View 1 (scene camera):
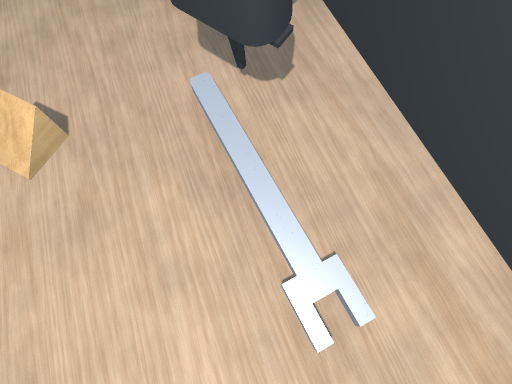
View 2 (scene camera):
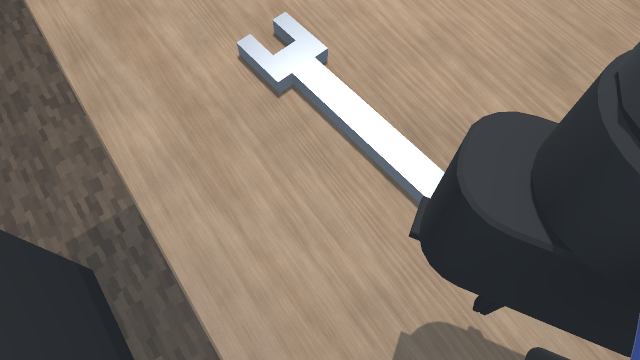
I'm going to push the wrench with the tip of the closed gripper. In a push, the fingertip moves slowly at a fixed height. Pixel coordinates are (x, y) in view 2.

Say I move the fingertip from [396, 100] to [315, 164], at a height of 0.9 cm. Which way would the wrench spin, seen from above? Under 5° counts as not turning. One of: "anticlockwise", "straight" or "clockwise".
anticlockwise
